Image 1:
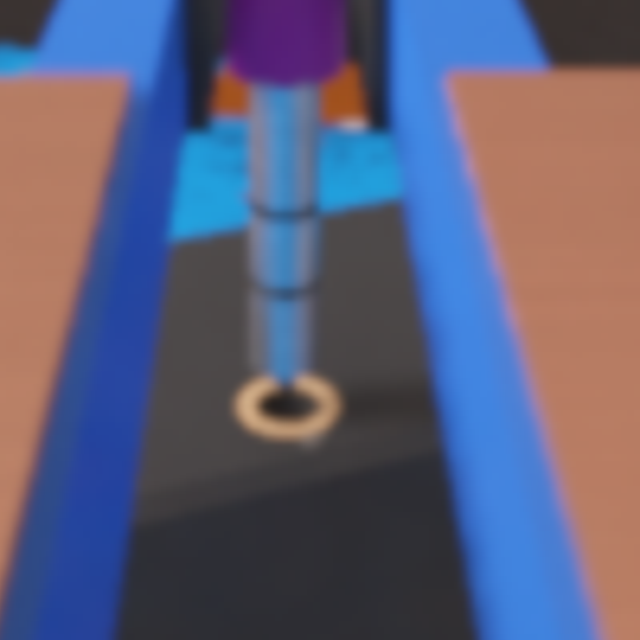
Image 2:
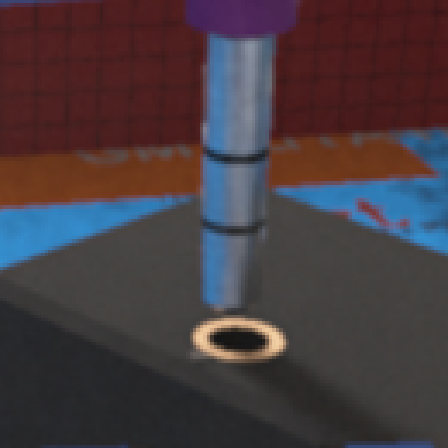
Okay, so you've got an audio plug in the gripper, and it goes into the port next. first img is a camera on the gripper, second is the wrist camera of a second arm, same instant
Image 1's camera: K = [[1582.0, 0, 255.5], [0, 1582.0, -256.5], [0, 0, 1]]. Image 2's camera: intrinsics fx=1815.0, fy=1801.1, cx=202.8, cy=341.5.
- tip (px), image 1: x=284, y=369
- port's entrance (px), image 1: x=288, y=405
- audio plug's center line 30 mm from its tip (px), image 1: x=285, y=63
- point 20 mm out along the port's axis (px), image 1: x=286, y=204
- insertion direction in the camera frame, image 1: [0.01, 0.99, 0.17]
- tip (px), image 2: x=230, y=302
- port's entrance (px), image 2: x=238, y=339
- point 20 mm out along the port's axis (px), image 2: x=251, y=158
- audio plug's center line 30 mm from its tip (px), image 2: x=241, y=19
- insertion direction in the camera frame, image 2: [-0.05, 0.89, 0.44]
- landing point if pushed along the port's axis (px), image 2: x=227, y=340
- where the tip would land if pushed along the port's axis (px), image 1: x=284, y=412
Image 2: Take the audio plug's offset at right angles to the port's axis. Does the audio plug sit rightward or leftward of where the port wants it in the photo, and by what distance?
Leftward, 1 mm
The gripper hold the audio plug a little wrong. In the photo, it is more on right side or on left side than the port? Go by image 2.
Left side
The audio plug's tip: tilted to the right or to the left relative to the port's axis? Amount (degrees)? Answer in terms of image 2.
right, 1°
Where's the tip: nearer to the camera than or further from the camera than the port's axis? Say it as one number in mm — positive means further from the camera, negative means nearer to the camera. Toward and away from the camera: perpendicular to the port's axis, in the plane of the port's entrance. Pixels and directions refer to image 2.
0
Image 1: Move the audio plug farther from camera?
Yes
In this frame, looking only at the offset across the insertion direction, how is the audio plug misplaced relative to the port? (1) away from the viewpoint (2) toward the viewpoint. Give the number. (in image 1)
2
